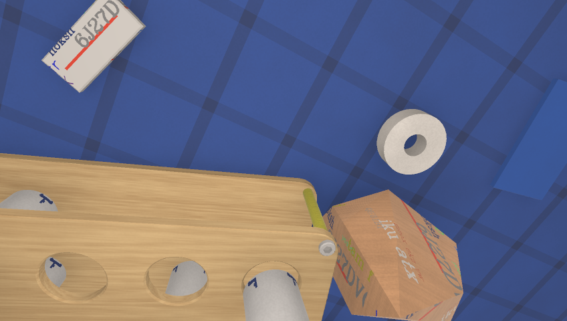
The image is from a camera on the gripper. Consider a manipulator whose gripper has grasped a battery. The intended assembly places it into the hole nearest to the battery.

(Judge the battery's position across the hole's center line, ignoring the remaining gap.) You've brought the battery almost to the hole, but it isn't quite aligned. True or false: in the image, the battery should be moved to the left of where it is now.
False
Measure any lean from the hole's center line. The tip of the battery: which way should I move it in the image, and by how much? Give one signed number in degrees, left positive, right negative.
-6°
